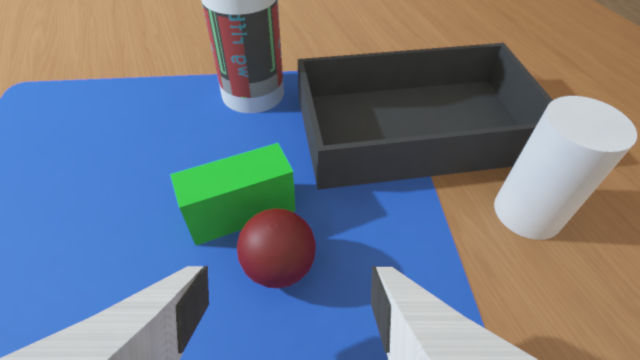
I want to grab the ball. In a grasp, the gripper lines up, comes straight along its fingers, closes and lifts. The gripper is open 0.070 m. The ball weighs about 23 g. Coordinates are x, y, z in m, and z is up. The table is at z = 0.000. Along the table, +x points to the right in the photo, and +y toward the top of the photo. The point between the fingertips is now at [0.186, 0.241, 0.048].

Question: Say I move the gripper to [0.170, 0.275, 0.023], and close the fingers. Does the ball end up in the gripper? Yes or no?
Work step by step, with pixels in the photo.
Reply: Open fingertips: [199, 247] and [330, 247]
Their height above the table: 0.023 m
Way in: clear.
The fingers overlap it by 0.019 m from their tips.
Width at the pads: 0.040 m
Once gripped, the pads press on it about 10° from head-on.
Weight: about 23 g
Center of mass: [276, 247]
The pads can hold that.
Answer: Yes

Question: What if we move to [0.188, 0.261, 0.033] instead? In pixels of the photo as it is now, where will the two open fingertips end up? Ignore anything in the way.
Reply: [227, 262] and [369, 262]

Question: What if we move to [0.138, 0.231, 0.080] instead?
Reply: [49, 270] and [248, 271]

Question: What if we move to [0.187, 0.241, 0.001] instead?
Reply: [229, 325] and [363, 325]

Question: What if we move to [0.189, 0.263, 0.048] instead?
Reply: [223, 240] and [372, 241]

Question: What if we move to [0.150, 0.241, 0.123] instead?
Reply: [31, 167] and [275, 168]

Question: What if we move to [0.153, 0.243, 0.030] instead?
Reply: [146, 298] and [296, 298]
